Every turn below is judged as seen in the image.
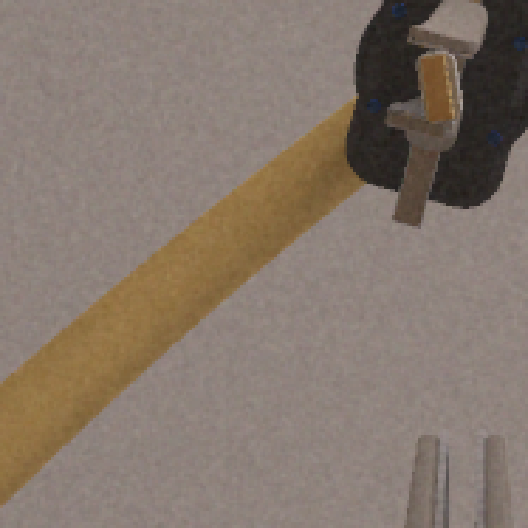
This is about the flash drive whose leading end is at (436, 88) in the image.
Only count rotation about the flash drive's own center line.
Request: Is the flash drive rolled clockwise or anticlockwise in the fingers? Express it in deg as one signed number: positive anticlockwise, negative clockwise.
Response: 24
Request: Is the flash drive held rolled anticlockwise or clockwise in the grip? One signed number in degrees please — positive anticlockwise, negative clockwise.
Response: 24
